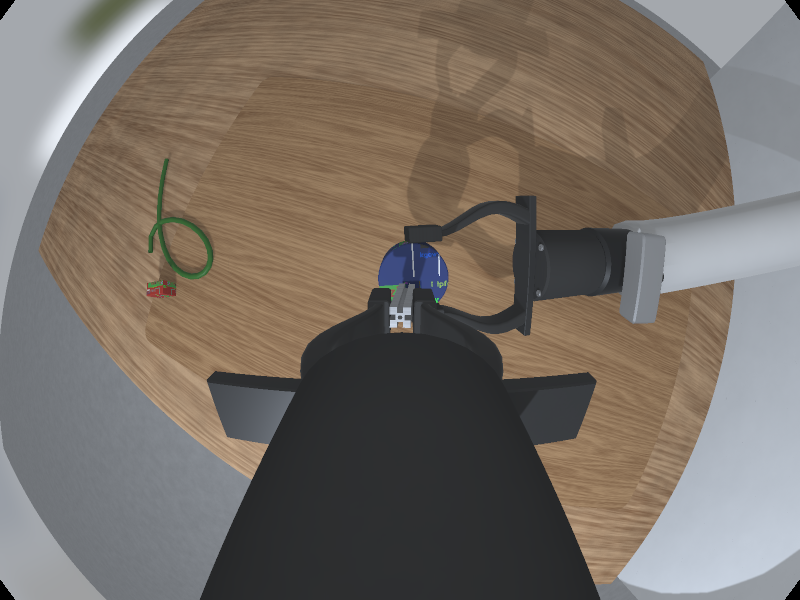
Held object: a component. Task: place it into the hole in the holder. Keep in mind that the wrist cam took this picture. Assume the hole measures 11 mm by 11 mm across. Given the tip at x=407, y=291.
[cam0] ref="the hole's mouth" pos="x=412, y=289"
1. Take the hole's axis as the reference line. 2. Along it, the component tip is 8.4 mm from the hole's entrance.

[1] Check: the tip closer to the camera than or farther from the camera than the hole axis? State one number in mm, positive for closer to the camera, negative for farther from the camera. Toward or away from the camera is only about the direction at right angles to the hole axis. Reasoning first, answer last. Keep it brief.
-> Tip at x=407, y=291, hole at x=412, y=289
Gap along the axis ≈ 8.4 mm
Pushed straight in, it lands at x=406, y=287
Its miss has a component of 2.6 px closer to the camera
Scale that way ≈ 1.45 px/mm
Offset = 2.6 / 1.45 = 1.8 mm
Answer: 1.8
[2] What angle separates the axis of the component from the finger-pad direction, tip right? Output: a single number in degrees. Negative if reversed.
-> 4
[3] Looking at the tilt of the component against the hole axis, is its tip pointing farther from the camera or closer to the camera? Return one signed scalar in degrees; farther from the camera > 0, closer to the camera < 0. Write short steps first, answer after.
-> Tip at x=407, y=291
50 mm back along its center line: x=400, y=315
If it were straight, that would be at x=408, y=320
The difference has a component of 6.0 px closer to the camera
At about 1.95 px/mm, that's 6.0 / 1.95 = 3.1 mm
Its tail end leans asin(3.1 / 50) = 4° that way, so its tip points farther from the camera
Answer: 4
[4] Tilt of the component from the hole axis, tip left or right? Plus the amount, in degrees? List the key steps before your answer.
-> Tip at x=407, y=291
50 mm back along its center line: x=400, y=315
If it were straight, that would be at x=408, y=320
The difference has a component of 7.4 px left
At about 2.09 px/mm, that's 7.4 / 2.09 = 3.5 mm
Its tail end leans asin(3.5 / 50) = 4° that way, so its tip points right
Answer: right, 4°
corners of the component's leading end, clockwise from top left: x=399, y=283, x=415, y=283, x=414, y=299, x=399, y=298
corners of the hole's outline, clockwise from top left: x=403, y=282, x=420, y=281, x=421, y=297, x=404, y=298
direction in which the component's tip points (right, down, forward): [0.08, -0.25, 0.96]
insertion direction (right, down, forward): [0.01, -0.31, 0.95]
